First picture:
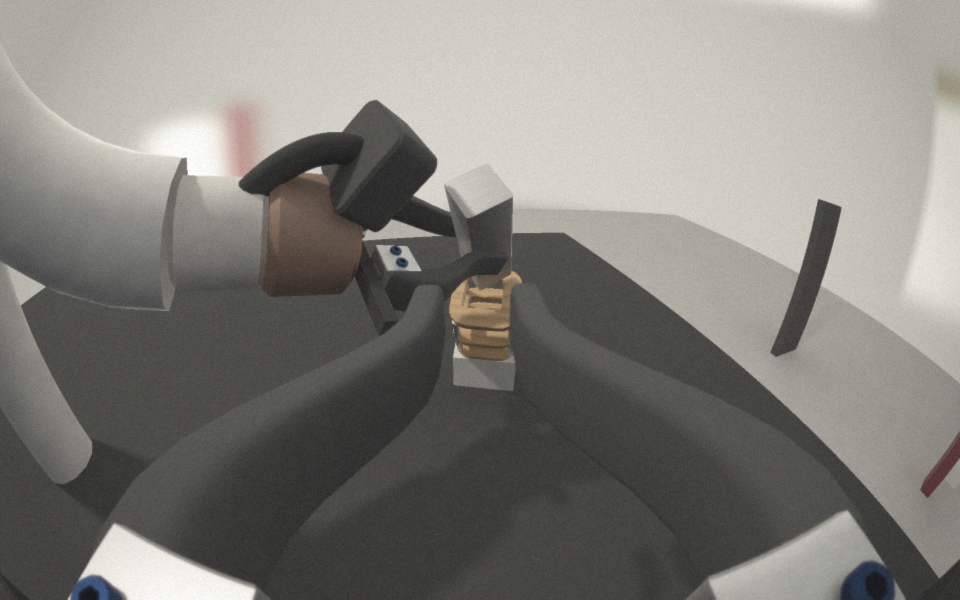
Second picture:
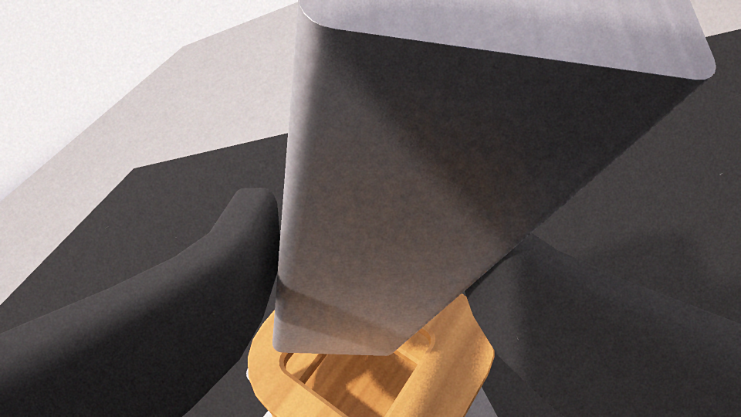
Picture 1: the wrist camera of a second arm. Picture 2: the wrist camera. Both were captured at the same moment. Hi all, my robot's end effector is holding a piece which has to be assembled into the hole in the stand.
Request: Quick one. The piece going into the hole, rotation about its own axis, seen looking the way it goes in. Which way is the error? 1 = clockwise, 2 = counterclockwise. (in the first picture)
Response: 2

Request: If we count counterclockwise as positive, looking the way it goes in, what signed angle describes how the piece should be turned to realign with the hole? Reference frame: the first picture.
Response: -36°

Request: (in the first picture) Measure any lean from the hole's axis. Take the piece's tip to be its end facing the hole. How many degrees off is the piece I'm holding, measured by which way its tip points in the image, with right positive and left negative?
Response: 2°

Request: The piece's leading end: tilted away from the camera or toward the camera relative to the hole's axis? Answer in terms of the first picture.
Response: away

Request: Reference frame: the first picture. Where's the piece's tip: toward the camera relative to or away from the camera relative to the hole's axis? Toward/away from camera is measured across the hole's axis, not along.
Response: away

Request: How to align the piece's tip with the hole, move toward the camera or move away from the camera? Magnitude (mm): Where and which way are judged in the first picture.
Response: 6.6 mm toward

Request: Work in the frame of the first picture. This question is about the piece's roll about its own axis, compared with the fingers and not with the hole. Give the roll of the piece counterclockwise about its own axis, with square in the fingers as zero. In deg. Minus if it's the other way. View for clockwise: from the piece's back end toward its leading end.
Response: -1
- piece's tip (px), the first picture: [486, 268]
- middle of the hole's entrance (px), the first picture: [483, 292]
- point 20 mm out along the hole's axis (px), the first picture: [482, 276]
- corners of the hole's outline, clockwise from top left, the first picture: [467, 276], [504, 278], [501, 309], [462, 306]
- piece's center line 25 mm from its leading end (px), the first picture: [484, 251]
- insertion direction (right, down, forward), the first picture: [0.04, 0.56, 0.82]
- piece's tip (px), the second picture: [336, 293]
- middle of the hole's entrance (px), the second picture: [358, 349]
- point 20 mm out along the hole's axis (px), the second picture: [356, 318]
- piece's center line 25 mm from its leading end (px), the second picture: [353, 253]
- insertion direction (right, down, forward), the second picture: [0.00, 0.57, 0.82]
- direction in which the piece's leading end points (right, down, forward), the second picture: [-0.19, 0.45, 0.88]
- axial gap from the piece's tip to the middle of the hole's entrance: 20.6 mm
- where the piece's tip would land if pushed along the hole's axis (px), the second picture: [340, 328]
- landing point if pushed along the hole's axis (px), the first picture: [487, 285]

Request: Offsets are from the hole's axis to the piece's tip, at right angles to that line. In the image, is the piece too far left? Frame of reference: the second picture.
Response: Yes

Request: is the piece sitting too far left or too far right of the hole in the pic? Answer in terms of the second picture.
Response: too far left
